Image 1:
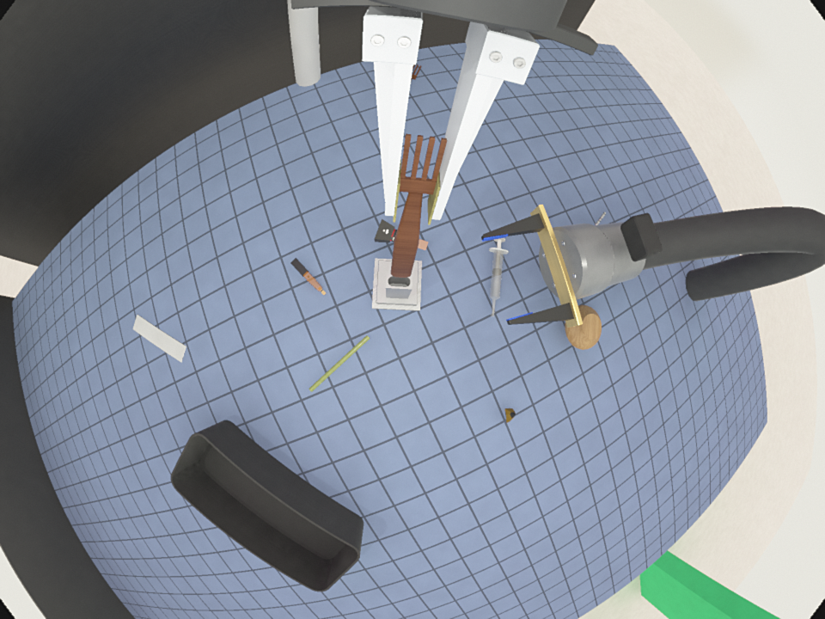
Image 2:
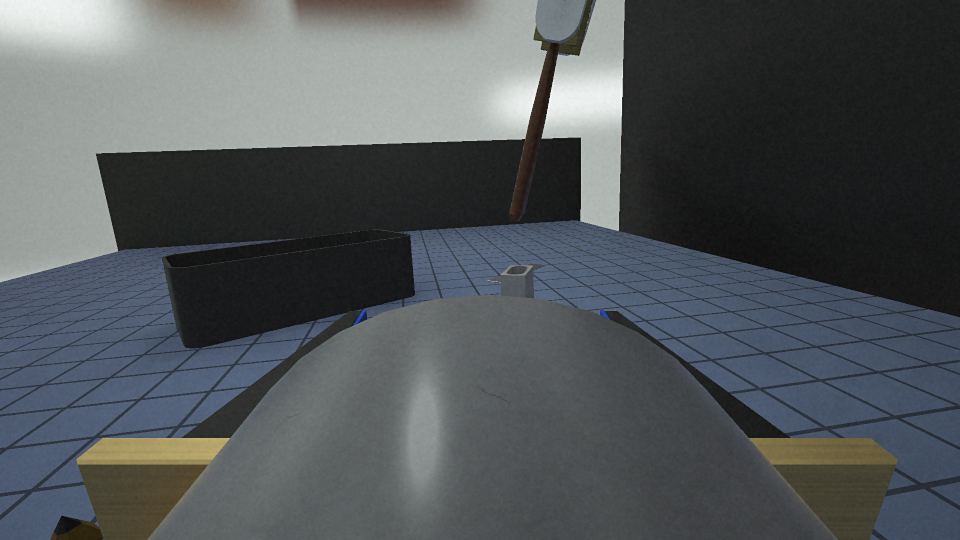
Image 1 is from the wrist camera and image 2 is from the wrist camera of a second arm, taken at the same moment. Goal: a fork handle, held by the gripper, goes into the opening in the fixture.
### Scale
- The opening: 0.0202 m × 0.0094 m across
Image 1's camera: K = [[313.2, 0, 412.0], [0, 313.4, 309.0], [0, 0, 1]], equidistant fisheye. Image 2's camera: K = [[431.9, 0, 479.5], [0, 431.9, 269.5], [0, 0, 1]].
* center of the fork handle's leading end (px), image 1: (400, 275)
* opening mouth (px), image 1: (399, 281)
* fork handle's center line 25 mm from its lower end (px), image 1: (403, 260)
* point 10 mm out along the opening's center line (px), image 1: (399, 279)
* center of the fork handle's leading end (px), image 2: (515, 220)
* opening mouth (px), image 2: (517, 270)
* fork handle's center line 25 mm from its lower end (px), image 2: (526, 171)
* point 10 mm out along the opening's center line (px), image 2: (517, 251)
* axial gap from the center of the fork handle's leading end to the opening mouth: 26 mm
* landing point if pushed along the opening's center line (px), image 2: (516, 270)
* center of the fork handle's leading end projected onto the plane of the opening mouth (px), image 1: (399, 281)
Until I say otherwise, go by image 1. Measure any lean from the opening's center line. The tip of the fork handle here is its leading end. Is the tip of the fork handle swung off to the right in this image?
No.
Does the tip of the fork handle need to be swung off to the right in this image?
Yes.
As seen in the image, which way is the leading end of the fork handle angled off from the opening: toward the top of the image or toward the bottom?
bottom
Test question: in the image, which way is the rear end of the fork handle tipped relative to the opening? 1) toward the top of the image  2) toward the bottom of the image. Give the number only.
1
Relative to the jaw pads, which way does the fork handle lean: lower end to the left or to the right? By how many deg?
0 degrees
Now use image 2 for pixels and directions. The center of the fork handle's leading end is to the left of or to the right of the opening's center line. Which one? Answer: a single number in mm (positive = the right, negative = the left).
0
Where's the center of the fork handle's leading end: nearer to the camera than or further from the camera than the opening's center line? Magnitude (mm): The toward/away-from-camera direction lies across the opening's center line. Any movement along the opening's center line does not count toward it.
0 mm
